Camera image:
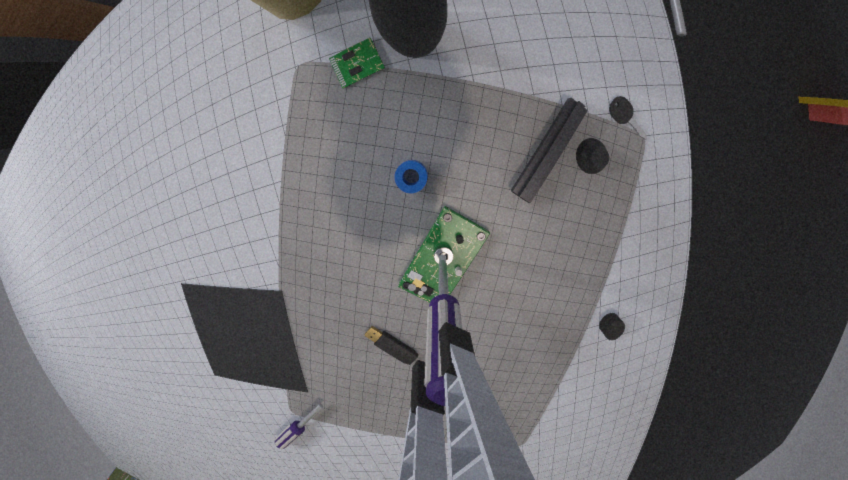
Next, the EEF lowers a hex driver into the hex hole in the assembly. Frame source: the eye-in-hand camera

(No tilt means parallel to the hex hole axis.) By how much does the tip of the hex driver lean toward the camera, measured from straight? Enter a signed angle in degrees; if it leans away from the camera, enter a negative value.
6°
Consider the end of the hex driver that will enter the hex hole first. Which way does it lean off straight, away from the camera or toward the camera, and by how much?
Toward the camera, 6°
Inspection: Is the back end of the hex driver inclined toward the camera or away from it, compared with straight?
The back end is inclined 6° away from the camera.
